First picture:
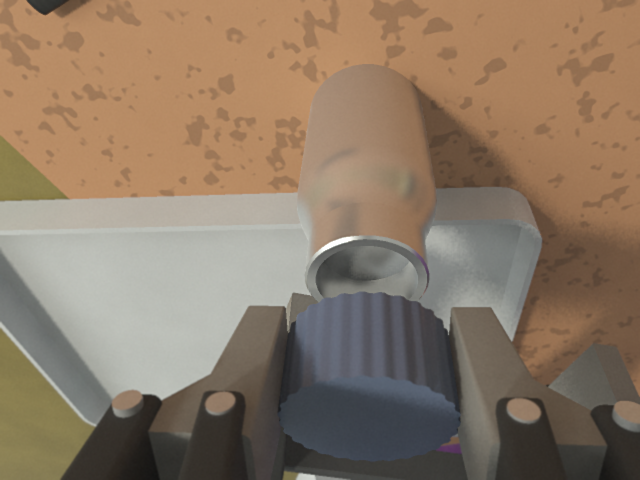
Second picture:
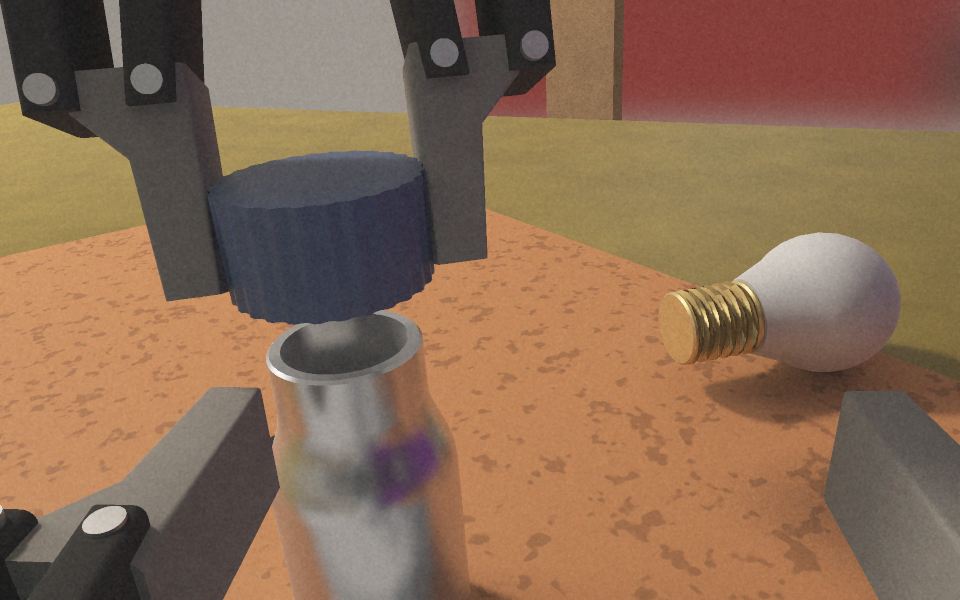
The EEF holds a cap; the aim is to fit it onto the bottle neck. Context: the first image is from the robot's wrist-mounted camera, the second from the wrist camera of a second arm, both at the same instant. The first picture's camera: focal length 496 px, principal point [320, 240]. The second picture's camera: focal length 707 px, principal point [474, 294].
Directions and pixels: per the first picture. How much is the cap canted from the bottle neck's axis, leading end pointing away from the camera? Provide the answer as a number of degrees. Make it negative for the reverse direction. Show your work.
Leading end at [367, 343]
10 mm back along its center line: [367, 383]
If it were straight, that would be at [367, 383]
The difference has a component of 0.0 px further from the camera
At about 2.49 px/mm, that's 0.0 / 2.49 = 0.0 mm
Its tail end leans asin(0.0 / 10) = 0° that way
Final answer: 0
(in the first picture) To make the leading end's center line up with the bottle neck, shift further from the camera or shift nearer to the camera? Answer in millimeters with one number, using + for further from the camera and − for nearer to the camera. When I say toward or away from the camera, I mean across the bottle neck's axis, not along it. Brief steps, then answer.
The first picture: leading end at [367, 343], bottle neck at [366, 282]
The second picture: leading end at [334, 279], bottle neck at [344, 341]
Let g be the gap along the axis, d the offset away from the first picture's camera, and s the offset to the right in the first picture
s ≈ 0.1 mm
In the first picture it looks 13.5 mm out along the axis: 0.75 g + 0.66 d = 13.5
In the second picture it looks 11.2 mm out along the axis: 0.89 g - 0.45 d - 0.02 s = 11.2
Solving: g = 14.6 mm, d = 3.9 mm
Final answer: -3.9
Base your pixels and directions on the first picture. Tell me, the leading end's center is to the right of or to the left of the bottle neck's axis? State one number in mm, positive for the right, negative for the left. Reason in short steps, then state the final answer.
Leading end at [367, 343], bottle neck at [366, 282]
Gap along the axis ≈ 14.6 mm
Pushed straight on, it lands at [366, 292]
Its miss has a component of 0.5 px to the right
Scale that way ≈ 4.16 px/mm
Offset = 0.5 / 4.16 = 0.1 mm
Final answer: 0.1
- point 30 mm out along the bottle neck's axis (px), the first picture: [367, 398]
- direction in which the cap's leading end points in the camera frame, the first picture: [0.06, -0.69, 0.72]
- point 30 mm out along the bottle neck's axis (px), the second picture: [320, 189]
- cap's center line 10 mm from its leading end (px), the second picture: [326, 225]
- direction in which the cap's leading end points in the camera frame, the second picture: [0.07, 0.91, 0.41]
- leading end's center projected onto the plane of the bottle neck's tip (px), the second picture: [346, 350]
